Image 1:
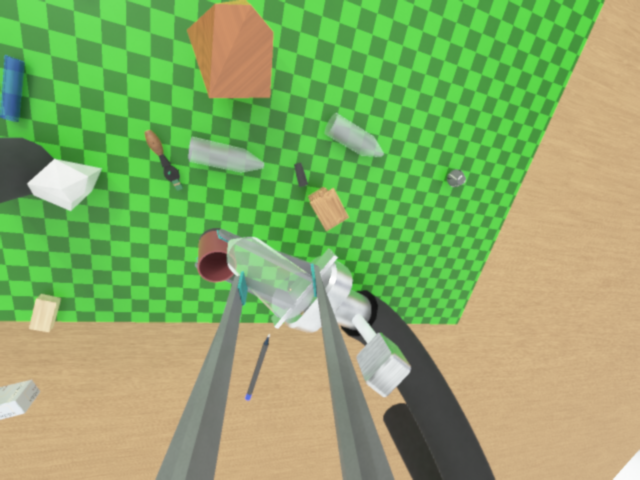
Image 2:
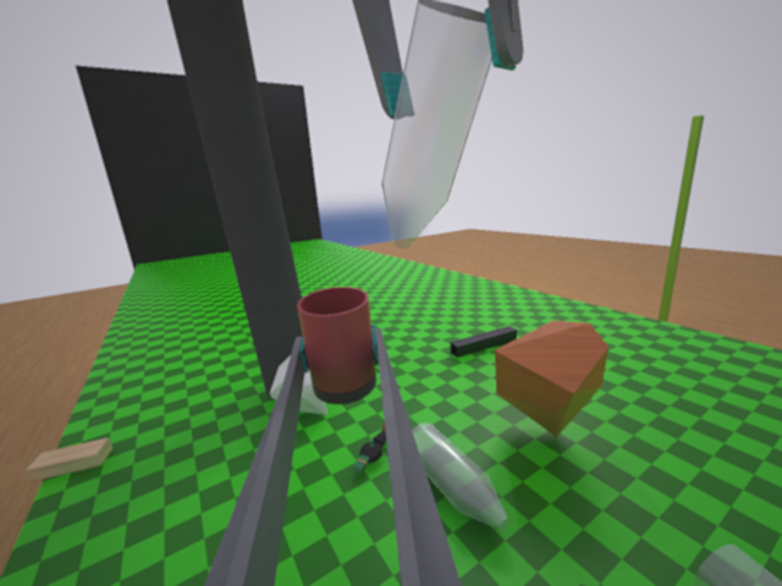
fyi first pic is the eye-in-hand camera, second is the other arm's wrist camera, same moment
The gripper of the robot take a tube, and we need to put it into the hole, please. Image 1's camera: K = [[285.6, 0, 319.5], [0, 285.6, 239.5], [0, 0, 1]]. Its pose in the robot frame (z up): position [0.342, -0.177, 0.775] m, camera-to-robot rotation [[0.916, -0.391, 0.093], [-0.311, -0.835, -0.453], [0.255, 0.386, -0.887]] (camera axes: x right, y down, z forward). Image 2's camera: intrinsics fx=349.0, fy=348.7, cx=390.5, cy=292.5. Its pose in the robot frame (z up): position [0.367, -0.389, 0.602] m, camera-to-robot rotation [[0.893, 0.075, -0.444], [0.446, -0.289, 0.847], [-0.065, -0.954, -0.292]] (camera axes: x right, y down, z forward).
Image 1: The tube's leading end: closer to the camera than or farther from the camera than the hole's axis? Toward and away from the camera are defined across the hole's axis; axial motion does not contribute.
closer
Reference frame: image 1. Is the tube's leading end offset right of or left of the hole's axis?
right
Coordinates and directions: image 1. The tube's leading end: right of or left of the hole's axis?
right
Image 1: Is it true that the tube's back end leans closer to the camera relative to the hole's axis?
yes
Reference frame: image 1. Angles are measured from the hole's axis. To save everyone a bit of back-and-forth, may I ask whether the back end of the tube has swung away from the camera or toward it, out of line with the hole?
Toward
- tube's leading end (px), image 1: (232,243)
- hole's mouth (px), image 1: (217,266)
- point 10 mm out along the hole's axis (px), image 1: (217,273)
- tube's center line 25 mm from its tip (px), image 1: (247,256)
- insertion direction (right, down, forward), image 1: [-0.33, -0.45, 0.83]
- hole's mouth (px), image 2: (333,300)
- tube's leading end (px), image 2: (401,244)
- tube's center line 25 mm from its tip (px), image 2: (415,188)
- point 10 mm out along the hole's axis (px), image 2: (330,278)
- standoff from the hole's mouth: 19.3 mm
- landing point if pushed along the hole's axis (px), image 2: (403,286)
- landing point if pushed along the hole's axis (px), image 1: (230,232)
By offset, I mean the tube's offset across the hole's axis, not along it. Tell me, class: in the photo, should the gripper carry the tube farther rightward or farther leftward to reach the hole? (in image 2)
It should carry it farther leftward.
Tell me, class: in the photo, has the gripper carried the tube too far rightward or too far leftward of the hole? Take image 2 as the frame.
It has carried it too far rightward.
